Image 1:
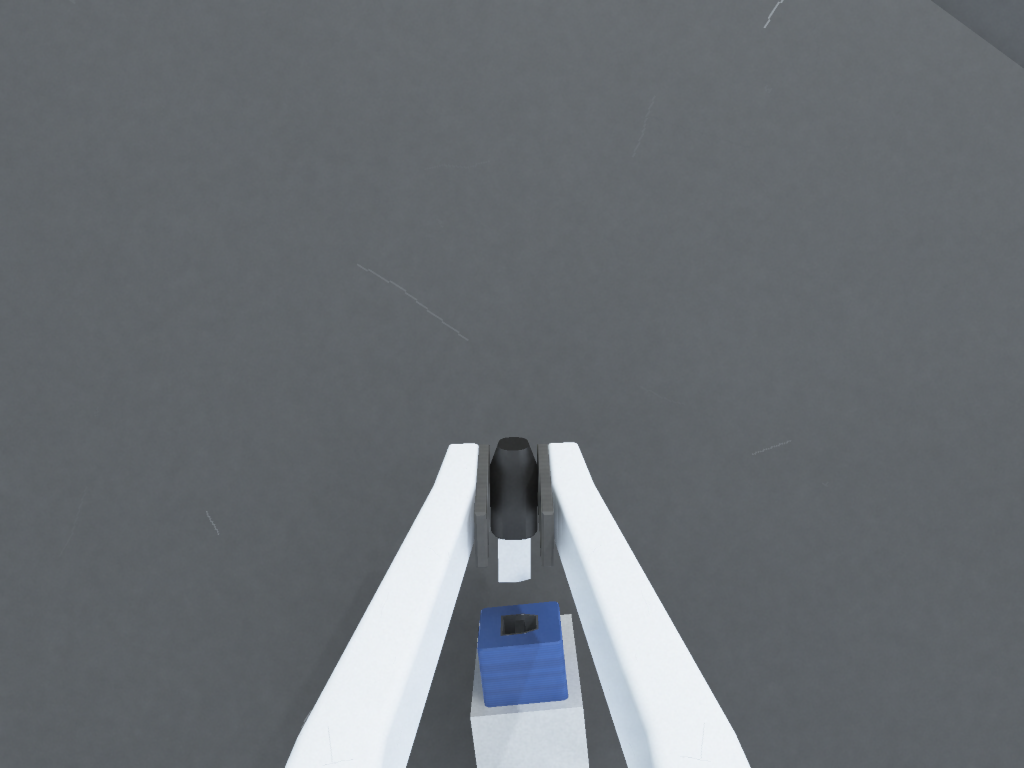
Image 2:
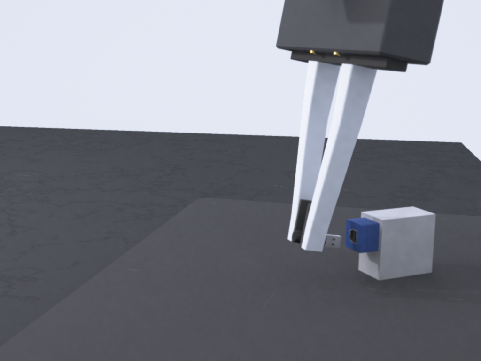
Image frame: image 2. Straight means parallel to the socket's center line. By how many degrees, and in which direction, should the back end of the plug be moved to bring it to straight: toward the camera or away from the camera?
2°, toward the camera

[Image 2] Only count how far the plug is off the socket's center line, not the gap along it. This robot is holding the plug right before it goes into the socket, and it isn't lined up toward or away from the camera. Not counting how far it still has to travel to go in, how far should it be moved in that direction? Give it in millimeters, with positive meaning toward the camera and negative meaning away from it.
+1 mm

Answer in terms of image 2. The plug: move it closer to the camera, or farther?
Closer

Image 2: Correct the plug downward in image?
No

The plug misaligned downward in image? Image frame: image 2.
Yes

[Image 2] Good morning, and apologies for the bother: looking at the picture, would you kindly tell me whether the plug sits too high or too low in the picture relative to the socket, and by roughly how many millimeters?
Too low, by 2 mm

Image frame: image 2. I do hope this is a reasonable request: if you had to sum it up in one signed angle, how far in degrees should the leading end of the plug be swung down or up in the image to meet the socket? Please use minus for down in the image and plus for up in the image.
+12°
